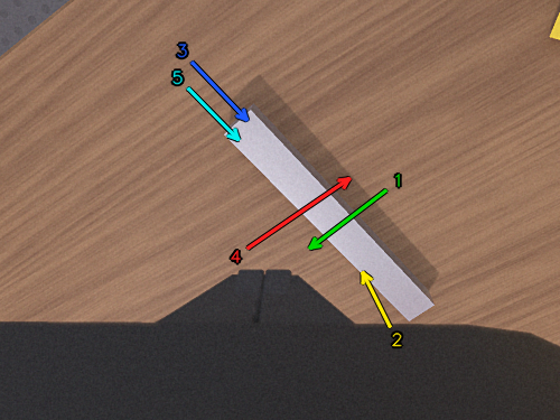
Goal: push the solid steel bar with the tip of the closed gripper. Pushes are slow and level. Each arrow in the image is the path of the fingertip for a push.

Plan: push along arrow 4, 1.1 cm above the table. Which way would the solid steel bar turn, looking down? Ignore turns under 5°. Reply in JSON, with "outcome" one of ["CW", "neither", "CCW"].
{"outcome": "CW"}

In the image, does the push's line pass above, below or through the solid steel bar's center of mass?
Above it

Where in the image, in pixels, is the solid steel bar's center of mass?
[337, 221]

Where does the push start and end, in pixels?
From [248, 247] to [348, 179]
